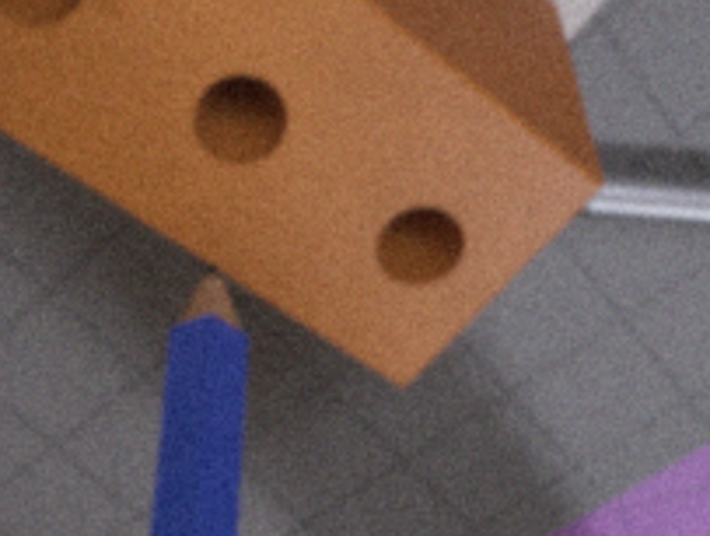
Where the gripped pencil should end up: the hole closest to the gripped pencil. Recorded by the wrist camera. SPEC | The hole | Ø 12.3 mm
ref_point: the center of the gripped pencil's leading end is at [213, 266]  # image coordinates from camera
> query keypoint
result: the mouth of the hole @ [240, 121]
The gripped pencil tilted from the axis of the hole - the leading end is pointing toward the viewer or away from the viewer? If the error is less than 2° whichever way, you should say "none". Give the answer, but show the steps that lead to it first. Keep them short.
Leading end at [213, 266]
30 mm back along its center line: [201, 425]
If it were straight, that would be at [211, 426]
The difference has a component of 0.9 px toward the viewer
At about 7.39 px/mm, that's 0.9 / 7.39 = 0.1 mm
Its tail end leans asin(0.1 / 30) = 0° that way
=> none
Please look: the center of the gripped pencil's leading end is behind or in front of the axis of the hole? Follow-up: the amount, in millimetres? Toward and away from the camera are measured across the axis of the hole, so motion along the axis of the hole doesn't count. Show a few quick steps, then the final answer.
Leading end at [213, 266], hole at [240, 121]
Gap along the axis ≈ 26.1 mm
Pushed straight in, it lands at [214, 150]
Its miss has a component of 28.6 px away from the viewer
Scale that way ≈ 7.36 px/mm
Offset = 28.6 / 7.36 = 3.9 mm
=> Behind, 3.9 mm
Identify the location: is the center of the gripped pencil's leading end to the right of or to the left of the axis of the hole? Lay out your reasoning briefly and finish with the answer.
Leading end at [213, 266], hole at [240, 121]
Gap along the axis ≈ 26.1 mm
Pushed straight in, it lands at [214, 150]
Its miss has a component of 26.0 px to the left
Scale that way ≈ 7.7 px/mm
Offset = 26.0 / 7.7 = 3.4 mm
=> Left
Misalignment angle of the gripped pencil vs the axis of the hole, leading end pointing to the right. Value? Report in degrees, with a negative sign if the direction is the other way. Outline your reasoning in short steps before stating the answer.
Leading end at [213, 266]
30 mm back along its center line: [201, 425]
If it were straight, that would be at [211, 426]
The difference has a component of 10.5 px to the left
At about 9.15 px/mm, that's 10.5 / 9.15 = 1.1 mm
Its tail end leans asin(1.1 / 30) = 2° that way, so its leading end points to the right
=> 2
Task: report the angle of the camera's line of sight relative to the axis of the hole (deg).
29°
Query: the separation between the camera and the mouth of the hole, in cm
22.1 cm
